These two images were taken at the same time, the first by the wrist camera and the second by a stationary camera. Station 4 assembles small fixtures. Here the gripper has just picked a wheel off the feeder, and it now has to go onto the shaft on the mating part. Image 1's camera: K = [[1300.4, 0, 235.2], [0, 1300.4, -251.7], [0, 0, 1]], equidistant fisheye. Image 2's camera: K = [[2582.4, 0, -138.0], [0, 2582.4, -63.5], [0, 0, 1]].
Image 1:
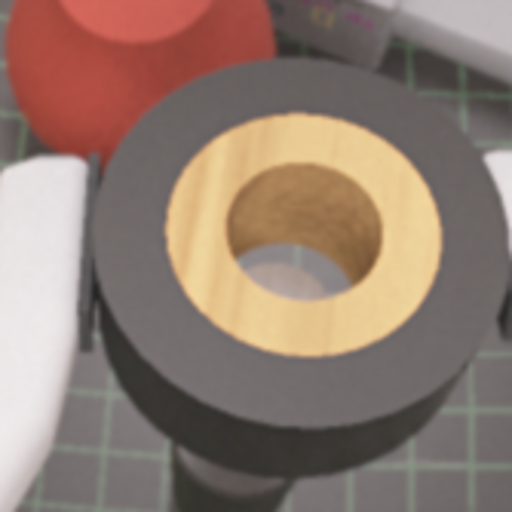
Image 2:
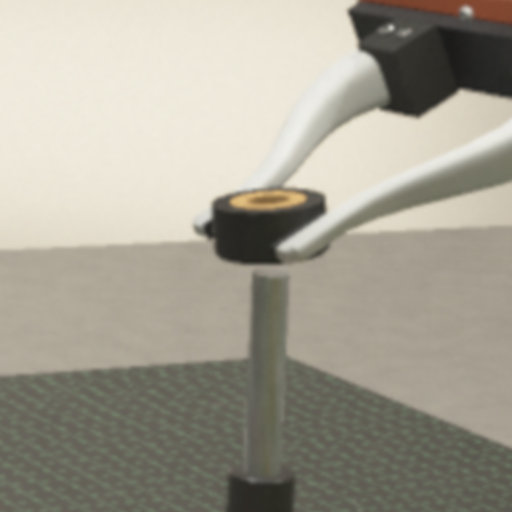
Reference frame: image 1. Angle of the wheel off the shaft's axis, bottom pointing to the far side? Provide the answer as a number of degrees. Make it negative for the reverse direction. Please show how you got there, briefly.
If it were straight, the wheel would be seen about 16° from end-on
It's seen about 24° from end-on
Its top leans 24 - 16 = 8° to the far side, so its bottom points to the near side
So: -8
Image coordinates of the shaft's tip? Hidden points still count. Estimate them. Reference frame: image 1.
(275, 318)
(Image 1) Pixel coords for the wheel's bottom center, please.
(285, 305)
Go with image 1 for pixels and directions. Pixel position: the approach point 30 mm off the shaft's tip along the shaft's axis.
(308, 196)
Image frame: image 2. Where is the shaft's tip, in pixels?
(270, 273)
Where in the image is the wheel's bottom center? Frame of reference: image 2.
(272, 252)
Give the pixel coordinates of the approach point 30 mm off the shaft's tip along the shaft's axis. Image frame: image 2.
(276, 160)
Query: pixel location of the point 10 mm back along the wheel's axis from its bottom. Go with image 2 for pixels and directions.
(269, 215)
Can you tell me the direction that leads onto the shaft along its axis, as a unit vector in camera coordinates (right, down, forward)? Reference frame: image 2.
[-0.03, 1.00, 0.07]
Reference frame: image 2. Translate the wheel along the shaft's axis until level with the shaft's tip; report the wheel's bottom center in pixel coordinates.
(271, 272)
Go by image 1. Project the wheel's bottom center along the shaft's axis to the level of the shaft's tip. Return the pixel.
(280, 322)
